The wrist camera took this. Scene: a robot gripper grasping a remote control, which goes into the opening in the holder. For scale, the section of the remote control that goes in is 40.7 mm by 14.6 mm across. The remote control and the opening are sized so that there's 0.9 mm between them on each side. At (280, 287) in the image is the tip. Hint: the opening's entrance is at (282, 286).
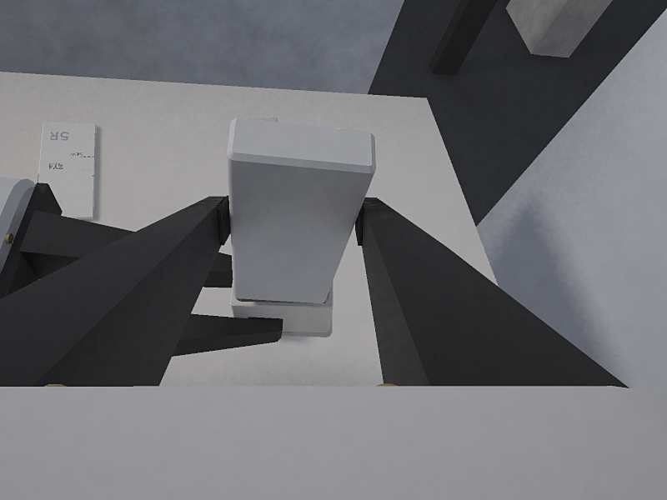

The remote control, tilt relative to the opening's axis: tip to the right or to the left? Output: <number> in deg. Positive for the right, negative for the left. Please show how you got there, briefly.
Tip at (280, 287)
50 mm back along its center line: (289, 233)
If it were straight, that would be at (277, 222)
The difference has a component of 11.0 px to the right
At about 2.75 px/mm, that's 11.0 / 2.75 = 4.0 mm
Its back end leans asin(4.0 / 50) = 5° that way, so its tip points to the left
Answer: -5

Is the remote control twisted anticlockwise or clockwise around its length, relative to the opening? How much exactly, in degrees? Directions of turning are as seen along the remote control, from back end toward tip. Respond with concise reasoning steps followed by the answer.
Across its tip, its midline runs from (238, 284) to (322, 289)
Matched to the opening, that would run from (238, 284) to (322, 289)
So it's rolled about 0°
Answer: 0 deg

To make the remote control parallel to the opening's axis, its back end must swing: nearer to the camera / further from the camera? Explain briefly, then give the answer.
Tip at (280, 287)
50 mm back along its center line: (289, 233)
If it were straight, that would be at (277, 222)
The difference has a component of 10.8 px nearer to the camera
At about 2.25 px/mm, that's 10.8 / 2.25 = 4.8 mm
Its back end leans asin(4.8 / 50) = 6° that way, so its tip points further from the camera
Answer: further

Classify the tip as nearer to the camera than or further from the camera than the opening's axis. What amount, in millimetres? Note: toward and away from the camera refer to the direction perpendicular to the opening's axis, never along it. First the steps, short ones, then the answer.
Tip at (280, 287), opening at (282, 286)
Gap along the axis ≈ 4.6 mm
Pushed straight in, it lands at (280, 291)
Its miss has a component of 5.1 px nearer to the camera
Scale that way ≈ 1.93 px/mm
Offset = 5.1 / 1.93 = 2.6 mm
Answer: nearer, 2.6 mm

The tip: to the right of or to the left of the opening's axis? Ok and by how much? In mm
left, 1.1 mm

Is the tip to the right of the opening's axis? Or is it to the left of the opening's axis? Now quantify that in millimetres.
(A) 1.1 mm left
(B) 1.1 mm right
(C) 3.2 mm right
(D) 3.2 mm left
A

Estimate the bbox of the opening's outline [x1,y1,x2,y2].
[234, 269, 328, 303]

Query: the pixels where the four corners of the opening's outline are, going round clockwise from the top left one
(238, 269), (328, 272), (328, 303), (234, 301)

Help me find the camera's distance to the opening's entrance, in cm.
23.6 cm

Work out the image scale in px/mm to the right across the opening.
2.2

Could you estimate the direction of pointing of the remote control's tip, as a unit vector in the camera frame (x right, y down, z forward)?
[-0.15, 0.45, 0.88]
